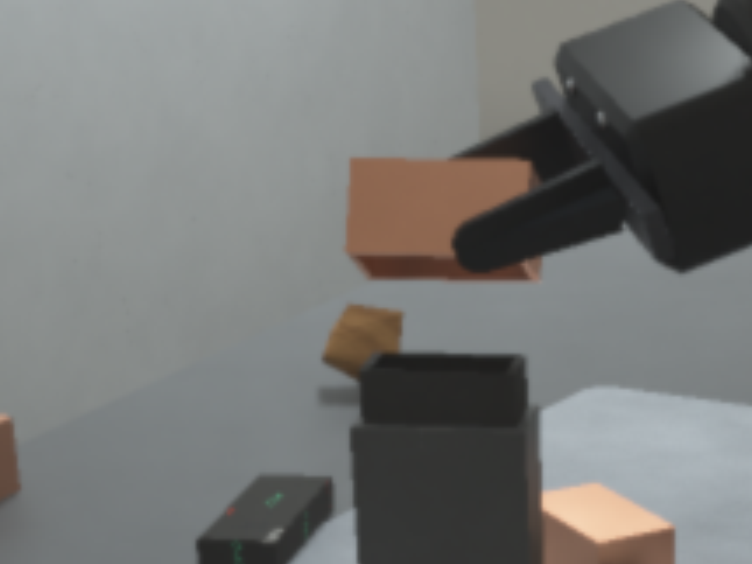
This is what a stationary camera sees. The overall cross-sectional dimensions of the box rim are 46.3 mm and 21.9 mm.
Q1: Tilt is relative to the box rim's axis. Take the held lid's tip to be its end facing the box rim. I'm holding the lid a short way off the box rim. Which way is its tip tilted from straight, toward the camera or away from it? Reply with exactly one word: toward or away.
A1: toward

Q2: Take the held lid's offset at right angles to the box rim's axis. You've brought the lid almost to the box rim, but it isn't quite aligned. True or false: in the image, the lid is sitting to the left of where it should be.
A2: False

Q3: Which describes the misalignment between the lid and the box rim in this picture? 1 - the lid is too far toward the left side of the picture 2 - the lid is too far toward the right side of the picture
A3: 2

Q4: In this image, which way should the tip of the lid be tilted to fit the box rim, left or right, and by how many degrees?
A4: Right, 5 degrees

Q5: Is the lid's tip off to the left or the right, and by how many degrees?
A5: The left, 5°
